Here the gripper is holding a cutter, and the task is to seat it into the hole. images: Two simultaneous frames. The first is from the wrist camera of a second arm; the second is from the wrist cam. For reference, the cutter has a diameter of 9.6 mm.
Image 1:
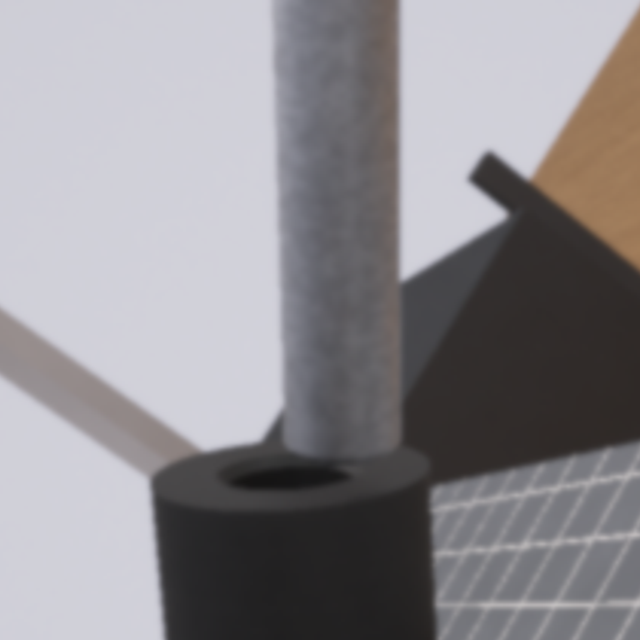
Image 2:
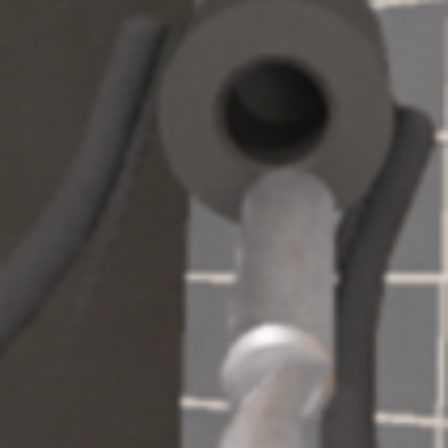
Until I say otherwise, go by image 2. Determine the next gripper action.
Tilt the cutter's tail end 6° toward the top of the picture, pivoting on its leading end. Shift the cutter 1.4 mm to the left and 9.1 mm toward the top of the picture. Then guide it straight in.
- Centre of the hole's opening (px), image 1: (290, 470)
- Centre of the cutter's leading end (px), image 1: (342, 450)
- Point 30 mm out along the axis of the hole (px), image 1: (266, 126)
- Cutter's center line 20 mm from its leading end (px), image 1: (338, 209)
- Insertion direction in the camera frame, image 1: [0.05, 0.97, 0.22]
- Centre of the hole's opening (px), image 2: (276, 116)
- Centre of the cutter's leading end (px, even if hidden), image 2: (289, 208)
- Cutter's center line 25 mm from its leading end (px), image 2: (283, 303)
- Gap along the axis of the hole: 3.5 mm
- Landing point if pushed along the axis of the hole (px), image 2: (289, 200)
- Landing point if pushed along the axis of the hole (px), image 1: (344, 491)
